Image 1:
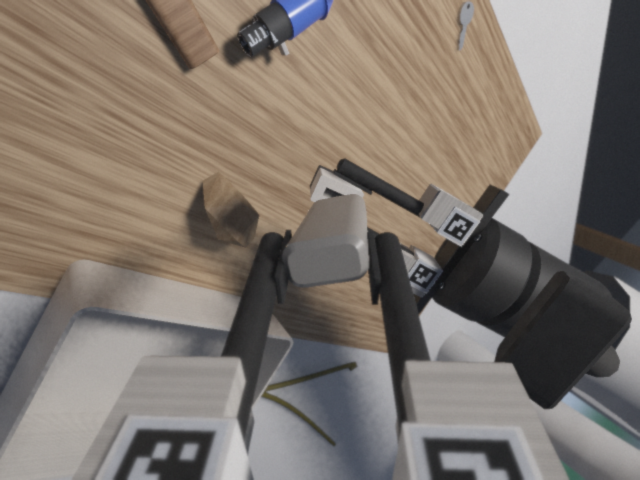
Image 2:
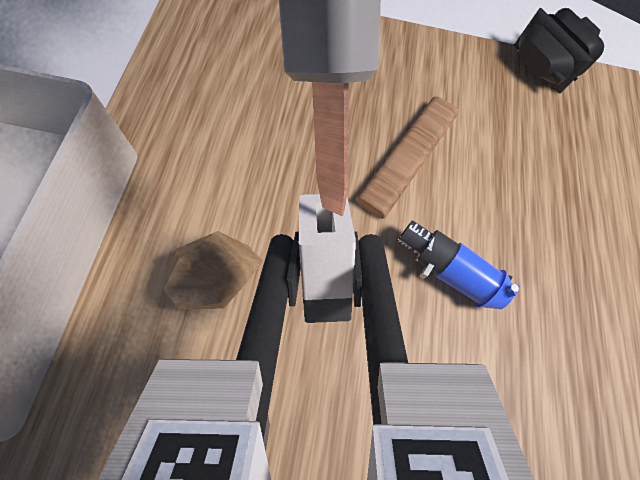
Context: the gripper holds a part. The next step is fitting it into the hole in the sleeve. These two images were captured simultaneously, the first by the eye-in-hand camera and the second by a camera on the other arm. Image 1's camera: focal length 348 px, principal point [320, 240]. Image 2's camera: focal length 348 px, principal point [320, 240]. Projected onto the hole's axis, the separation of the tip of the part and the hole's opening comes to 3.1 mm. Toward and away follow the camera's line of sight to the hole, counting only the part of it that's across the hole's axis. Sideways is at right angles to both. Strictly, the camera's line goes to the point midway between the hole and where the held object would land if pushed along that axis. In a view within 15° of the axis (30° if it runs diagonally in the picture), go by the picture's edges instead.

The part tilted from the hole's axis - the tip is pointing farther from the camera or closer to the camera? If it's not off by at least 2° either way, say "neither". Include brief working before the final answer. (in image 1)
Tip at [343, 196]
50 mm back along its center line: [335, 221]
If it were straight, that would be at [356, 229]
The difference has a component of 13.9 px closer to the camera
At about 2.44 px/mm, that's 13.9 / 2.44 = 5.7 mm
Its rear end leans asin(5.7 / 50) = 7° that way, so its tip points farther from the camera
So: farther

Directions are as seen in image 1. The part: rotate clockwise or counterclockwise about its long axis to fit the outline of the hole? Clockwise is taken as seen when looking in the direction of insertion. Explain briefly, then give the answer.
Across its tip, its midline runs from [335, 197] to [351, 195]
Matched to the hole, that would run from [335, 193] to [350, 199]
So it's rolled about 36° counterclockwise
So: clockwise

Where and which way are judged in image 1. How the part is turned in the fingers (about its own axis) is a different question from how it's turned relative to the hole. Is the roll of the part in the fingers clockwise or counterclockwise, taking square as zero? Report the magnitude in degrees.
11° counterclockwise

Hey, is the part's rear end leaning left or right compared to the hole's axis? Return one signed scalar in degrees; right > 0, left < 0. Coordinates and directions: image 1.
-7

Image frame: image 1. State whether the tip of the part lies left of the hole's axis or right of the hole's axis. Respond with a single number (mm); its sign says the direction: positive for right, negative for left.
2.8

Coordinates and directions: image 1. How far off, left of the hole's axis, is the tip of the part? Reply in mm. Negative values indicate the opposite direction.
-2.8
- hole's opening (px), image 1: [337, 196]
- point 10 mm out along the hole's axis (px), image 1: [339, 201]
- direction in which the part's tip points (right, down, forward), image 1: [0.12, -0.31, 0.94]
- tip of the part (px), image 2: [332, 211]
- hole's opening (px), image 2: [325, 216]
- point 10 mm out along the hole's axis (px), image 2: [324, 185]
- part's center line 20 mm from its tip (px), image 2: [330, 137]
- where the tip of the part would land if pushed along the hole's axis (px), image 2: [332, 220]
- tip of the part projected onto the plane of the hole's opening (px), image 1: [342, 195]

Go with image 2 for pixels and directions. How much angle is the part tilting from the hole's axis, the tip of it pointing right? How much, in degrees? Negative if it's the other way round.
1

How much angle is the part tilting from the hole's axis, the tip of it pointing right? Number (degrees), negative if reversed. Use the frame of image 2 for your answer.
1
